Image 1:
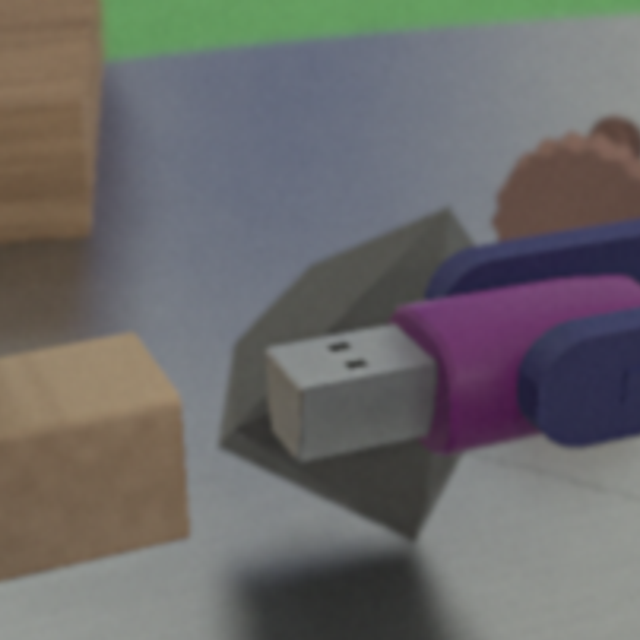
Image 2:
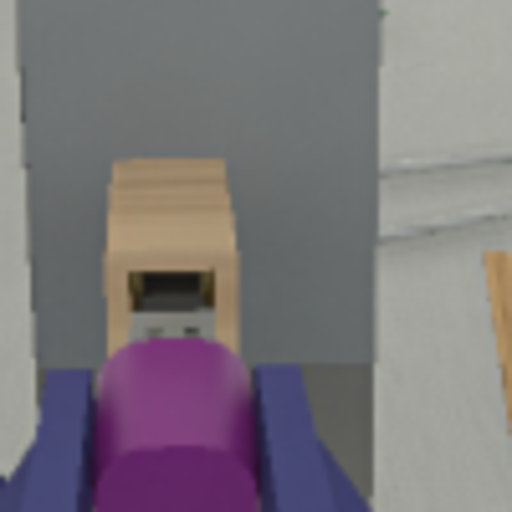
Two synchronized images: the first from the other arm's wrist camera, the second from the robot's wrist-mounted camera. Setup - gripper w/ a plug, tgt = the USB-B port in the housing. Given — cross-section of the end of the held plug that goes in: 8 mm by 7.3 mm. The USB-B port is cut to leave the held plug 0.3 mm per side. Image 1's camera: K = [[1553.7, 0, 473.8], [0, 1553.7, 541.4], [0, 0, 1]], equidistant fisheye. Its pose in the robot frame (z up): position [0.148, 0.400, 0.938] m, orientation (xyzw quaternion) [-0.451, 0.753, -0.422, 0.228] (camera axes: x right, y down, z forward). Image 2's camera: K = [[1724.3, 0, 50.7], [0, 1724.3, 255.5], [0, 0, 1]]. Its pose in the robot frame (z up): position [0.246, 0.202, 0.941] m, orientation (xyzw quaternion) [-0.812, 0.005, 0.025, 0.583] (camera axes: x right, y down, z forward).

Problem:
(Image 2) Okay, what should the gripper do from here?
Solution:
It's lined up and straight, so push it straight in.
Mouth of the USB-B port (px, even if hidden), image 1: (160, 433)
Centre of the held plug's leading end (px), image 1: (283, 408)
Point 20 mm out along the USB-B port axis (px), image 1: (389, 386)
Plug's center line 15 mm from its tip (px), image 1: (448, 375)
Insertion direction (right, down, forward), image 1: [-0.89, 0.22, -0.40]
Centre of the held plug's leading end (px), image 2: (172, 346)
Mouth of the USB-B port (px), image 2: (172, 307)
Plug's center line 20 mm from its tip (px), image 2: (174, 433)
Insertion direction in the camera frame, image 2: [0.06, -0.32, 0.95]
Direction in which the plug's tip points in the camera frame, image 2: [0.06, -0.32, 0.94]
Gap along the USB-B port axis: 1.05 cm
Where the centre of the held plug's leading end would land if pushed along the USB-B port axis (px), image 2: (171, 307)
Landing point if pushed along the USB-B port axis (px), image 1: (160, 433)
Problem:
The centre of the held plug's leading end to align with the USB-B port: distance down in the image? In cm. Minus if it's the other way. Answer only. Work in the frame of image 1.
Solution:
0.00
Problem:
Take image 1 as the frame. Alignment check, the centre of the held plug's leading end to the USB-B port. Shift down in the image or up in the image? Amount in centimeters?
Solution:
0.00 cm
